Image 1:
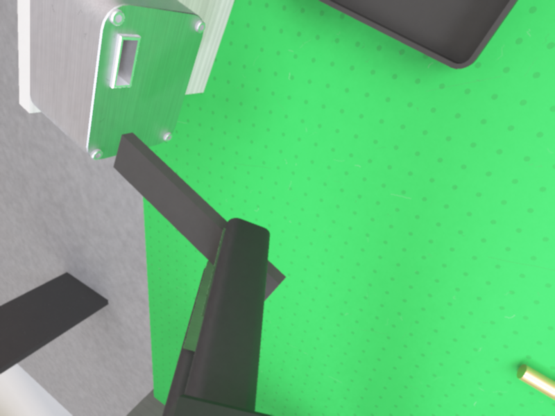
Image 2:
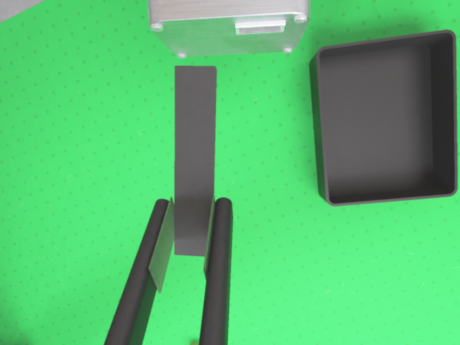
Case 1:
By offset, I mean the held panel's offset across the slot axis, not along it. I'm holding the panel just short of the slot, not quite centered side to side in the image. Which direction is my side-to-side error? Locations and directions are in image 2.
Leftward.
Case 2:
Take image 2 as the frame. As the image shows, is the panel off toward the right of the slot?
No
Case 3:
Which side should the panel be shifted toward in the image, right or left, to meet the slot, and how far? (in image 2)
Right, 32.6 mm
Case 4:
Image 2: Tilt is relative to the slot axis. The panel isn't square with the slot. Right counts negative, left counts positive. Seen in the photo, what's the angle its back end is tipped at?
3.1°
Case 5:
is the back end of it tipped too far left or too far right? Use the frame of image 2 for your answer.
left
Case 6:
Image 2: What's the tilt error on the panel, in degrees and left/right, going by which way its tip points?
3.1° right
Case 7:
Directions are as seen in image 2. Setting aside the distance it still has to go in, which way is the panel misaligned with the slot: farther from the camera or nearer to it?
Nearer
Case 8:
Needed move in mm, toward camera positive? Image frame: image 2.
-9.1 mm
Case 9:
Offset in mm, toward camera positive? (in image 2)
9.1 mm
